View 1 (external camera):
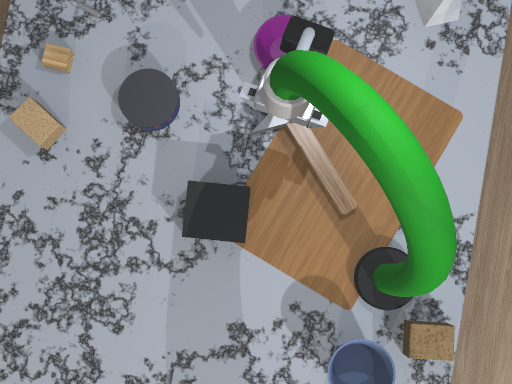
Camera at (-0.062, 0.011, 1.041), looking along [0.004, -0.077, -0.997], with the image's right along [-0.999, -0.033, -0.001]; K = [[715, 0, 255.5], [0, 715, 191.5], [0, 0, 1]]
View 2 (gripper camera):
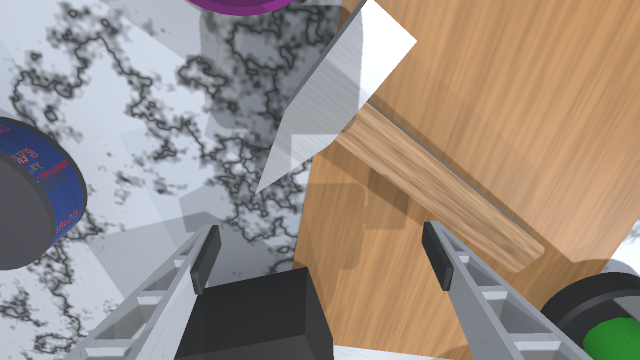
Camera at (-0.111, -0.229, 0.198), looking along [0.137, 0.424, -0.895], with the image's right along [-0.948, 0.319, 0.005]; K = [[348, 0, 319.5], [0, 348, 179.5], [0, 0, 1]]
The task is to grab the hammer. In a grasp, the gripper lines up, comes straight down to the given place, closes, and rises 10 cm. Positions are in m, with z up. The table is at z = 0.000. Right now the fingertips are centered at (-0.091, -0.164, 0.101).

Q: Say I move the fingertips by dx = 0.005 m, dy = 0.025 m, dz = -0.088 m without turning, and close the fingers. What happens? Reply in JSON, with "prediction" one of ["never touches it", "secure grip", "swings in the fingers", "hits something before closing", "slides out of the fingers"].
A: {"prediction": "hits something before closing"}

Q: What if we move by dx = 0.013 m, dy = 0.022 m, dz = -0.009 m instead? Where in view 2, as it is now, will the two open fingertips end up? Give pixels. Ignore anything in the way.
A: (220, 274) and (393, 271)

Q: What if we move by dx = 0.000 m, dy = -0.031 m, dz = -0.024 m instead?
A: (199, 127) and (387, 124)

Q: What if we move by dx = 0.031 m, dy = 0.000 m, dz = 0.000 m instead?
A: (139, 258) and (334, 255)

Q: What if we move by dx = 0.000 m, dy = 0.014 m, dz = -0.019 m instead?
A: (247, 233) and (416, 231)

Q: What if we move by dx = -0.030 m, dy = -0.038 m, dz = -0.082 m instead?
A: (284, 59) and (423, 57)

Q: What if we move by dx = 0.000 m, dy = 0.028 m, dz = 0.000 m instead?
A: (253, 293) and (436, 291)

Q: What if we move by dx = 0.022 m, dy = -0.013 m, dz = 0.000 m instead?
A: (142, 221) and (348, 218)

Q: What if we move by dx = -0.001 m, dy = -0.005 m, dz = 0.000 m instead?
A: (216, 220) and (422, 217)
